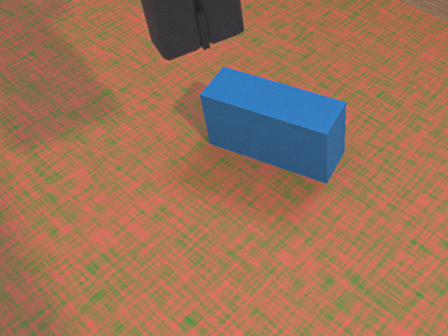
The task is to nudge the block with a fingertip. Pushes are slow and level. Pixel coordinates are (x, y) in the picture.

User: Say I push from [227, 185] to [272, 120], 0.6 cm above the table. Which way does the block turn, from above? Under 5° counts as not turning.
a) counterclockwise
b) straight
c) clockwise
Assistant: c
